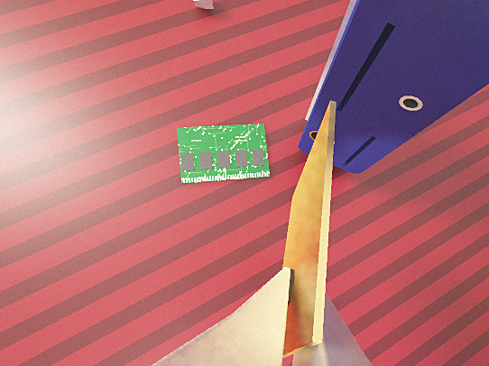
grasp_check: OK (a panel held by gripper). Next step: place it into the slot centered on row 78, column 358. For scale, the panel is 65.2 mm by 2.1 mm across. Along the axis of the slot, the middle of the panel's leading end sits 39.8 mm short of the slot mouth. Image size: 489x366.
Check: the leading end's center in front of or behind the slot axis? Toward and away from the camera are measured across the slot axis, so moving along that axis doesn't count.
Behind

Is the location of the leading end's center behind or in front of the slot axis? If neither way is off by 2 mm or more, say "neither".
Behind
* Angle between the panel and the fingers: 38°

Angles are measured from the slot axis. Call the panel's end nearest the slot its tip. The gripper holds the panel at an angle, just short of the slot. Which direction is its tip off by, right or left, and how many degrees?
Left, 12 degrees

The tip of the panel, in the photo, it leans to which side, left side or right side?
left
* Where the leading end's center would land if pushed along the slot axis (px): [339, 82]
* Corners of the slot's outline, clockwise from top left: [387, 22], [395, 26], [341, 112], [336, 110]
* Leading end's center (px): [309, 158]
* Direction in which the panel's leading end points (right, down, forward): [0.07, -0.85, 0.53]

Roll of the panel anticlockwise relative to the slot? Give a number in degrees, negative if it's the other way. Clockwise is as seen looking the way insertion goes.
1

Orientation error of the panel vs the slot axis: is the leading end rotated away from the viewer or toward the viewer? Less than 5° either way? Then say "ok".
Away

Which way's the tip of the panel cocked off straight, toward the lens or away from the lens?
Away
